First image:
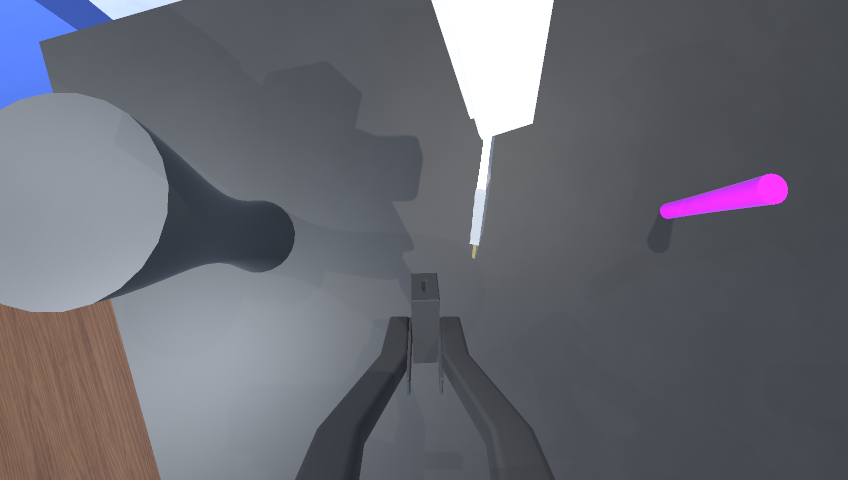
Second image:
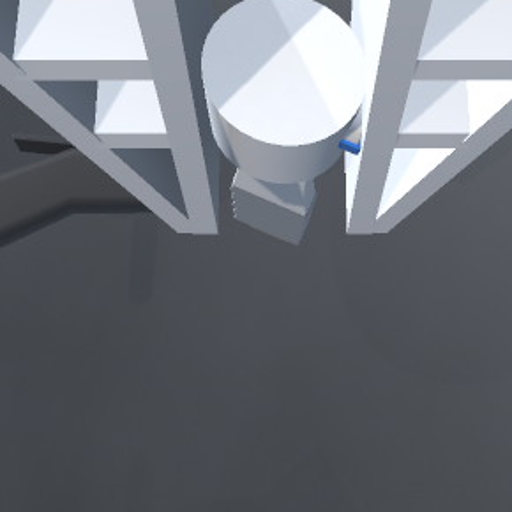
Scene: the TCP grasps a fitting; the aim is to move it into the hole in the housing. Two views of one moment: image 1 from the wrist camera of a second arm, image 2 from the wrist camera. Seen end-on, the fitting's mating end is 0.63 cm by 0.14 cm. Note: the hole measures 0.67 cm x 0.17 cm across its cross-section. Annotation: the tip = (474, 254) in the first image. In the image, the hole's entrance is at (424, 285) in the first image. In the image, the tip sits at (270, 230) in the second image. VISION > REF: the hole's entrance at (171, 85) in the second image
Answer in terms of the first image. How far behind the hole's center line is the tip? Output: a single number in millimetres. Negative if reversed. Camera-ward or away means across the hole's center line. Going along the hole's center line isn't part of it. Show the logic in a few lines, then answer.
The first image: tip at (474, 254), hole at (424, 285)
The second image: tip at (270, 230), hole at (171, 85)
Let g be the gap along the axis, d the offset away from the first image's camera, and s the offset to the right in the first image
s ≈ 19.1 mm
In the first image it looks 13.3 mm out along the axis: 0.73 g + 0.68 d - 0.08 s = 13.3
In the second image it looks 15.6 mm across the axis (right is positive): 0.99 d - 0.16 s = 15.6
Solving: g = 2.8 mm, d = 18.8 mm
So: 18.8
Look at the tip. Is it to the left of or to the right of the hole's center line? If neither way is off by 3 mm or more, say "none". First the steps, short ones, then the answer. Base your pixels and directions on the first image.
Tip at (474, 254), hole at (424, 285)
Gap along the axis ≈ 2.6 mm
Pushed straight in, it lands at (473, 258)
Its miss has a component of 47.3 px to the right
Scale that way ≈ 2.47 px/mm
Offset = 47.3 / 2.47 = 19.1 mm
So: right
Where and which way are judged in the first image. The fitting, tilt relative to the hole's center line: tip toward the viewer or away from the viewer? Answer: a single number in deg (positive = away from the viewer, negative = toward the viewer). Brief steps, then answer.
Tip at (474, 254)
30 mm back along its center line: (482, 192)
If it were straight, that would be at (482, 188)
The difference has a component of 3.3 px toward the viewer
At about 1.2 px/mm, that's 3.3 / 1.2 = 2.8 mm
Its rear end leans asin(2.8 / 30) = 5° that way, so its tip points away from the viewer
So: 5
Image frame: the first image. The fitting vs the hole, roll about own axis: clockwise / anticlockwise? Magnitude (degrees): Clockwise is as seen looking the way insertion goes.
clockwise, 21°
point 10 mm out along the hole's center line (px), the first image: (424, 265)
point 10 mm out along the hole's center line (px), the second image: (172, 67)
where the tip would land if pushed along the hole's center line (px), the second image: (268, 232)
